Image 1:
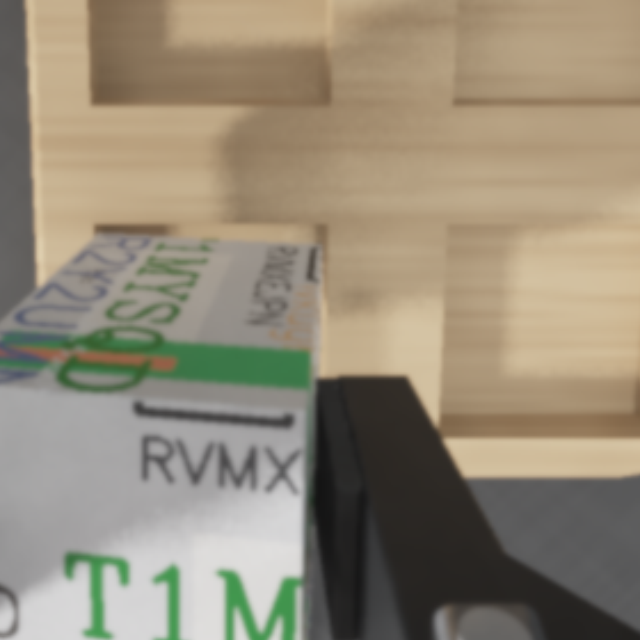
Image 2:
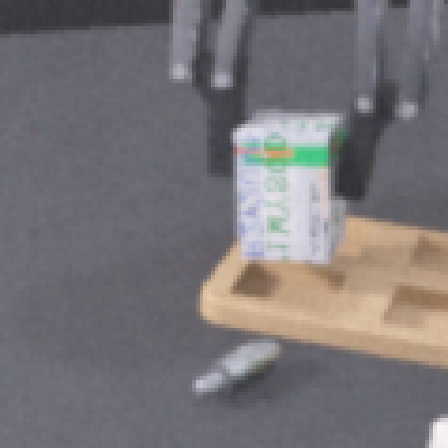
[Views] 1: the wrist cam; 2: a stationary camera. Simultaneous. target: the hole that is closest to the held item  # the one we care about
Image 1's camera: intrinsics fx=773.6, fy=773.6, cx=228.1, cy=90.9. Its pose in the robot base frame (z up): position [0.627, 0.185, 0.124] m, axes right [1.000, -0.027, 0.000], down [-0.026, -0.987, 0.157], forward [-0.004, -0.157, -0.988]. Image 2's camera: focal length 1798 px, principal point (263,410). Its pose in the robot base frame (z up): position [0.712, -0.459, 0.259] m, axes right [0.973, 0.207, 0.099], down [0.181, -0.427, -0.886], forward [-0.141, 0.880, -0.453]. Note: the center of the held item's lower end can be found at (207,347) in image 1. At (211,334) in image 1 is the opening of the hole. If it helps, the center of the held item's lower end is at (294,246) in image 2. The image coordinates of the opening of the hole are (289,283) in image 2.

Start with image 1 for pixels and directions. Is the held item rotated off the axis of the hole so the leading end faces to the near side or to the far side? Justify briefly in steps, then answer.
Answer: Leading end at (207,347)
30 mm back along its center line: (157,472)
If it were straight, that would be at (200,487)
The difference has a component of 11.5 px to the near side
At about 8.77 px/mm, that's 11.5 / 8.77 = 1.3 mm
Its tail end leans asin(1.3 / 30) = 2° that way, so its leading end points to the far side
Answer: Far side
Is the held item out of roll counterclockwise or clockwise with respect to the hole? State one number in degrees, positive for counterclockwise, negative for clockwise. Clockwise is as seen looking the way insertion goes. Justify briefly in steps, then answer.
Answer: Across its leading end, its midline runs from (99,340) to (320,355)
Matched to the hole, that would run from (99,340) to (320,355)
So it's rolled about 0°
Answer: 0
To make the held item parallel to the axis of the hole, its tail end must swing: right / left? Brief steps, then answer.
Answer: Leading end at (207,347)
30 mm back along its center line: (157,472)
If it were straight, that would be at (200,487)
The difference has a component of 43.7 px left
At about 9.66 px/mm, that's 43.7 / 9.66 = 4.5 mm
Its tail end leans asin(4.5 / 30) = 9° that way, so its leading end points right
Answer: Right
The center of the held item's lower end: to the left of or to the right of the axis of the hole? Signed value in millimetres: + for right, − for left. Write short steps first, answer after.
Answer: Leading end at (207,347), hole at (211,334)
Gap along the axis ≈ 12.6 mm
Pushed straight in, it lands at (209,308)
Its miss has a component of 2.7 px left
Scale that way ≈ 6.32 px/mm
Offset = 2.7 / 6.32 = 0.4 mm
Answer: -0.4
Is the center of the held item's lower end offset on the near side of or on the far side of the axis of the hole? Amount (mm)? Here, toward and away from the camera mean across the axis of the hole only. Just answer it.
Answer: Near side, 4.2 mm
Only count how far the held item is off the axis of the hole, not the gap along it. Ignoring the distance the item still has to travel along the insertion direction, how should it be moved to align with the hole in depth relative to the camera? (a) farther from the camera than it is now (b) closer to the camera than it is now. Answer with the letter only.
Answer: a
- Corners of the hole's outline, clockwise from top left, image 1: (93,223), (328,223), (323,439), (99,439)
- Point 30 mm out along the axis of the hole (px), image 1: (205,450)
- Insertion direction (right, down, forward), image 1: [0.00, -0.16, 0.99]
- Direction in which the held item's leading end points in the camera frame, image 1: [0.15, -0.10, 0.98]
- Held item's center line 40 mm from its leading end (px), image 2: (291,136)
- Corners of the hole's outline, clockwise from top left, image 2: (251,257), (348,274), (328,312), (227,293)
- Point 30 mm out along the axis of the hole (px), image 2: (298,205)
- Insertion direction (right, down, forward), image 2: [-0.10, 0.89, 0.45]
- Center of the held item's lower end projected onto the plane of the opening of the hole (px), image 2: (291,279)
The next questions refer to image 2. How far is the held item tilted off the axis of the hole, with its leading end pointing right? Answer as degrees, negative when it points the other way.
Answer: 8
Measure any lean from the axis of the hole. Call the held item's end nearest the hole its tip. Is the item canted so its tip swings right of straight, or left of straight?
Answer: Right
